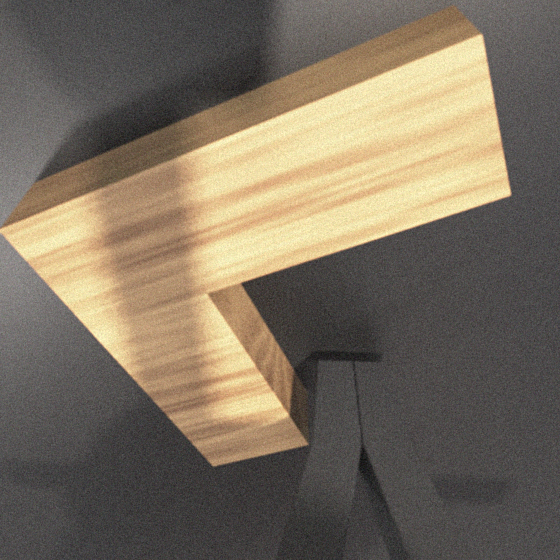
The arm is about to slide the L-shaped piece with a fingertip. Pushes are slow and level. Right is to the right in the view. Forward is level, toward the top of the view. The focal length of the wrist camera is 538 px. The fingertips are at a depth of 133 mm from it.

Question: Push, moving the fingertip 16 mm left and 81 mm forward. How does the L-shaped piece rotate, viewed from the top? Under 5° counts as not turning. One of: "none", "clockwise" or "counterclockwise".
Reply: counterclockwise

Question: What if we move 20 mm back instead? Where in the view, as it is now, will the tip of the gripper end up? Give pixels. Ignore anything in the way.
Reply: (344, 423)
